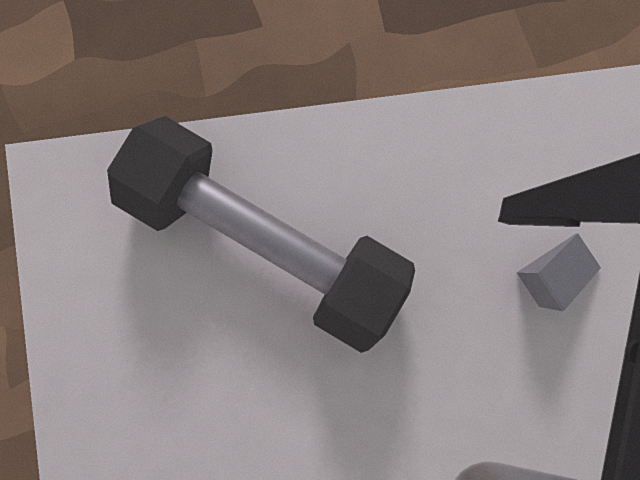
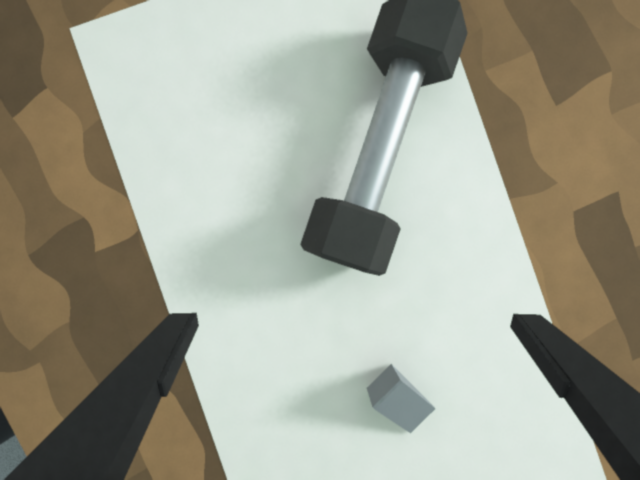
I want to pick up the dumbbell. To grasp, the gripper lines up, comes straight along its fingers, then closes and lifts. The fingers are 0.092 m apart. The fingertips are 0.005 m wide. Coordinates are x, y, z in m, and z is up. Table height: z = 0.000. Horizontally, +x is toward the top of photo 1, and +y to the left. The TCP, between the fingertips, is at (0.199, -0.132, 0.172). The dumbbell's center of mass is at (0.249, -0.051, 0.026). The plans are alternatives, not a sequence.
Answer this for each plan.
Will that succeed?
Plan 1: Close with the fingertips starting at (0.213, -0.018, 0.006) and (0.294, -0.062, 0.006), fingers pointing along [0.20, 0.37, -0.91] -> Yes.
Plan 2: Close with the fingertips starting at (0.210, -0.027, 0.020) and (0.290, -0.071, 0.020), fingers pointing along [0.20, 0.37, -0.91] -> Yes.
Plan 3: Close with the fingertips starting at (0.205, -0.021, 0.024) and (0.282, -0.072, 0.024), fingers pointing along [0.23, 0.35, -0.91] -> Yes.
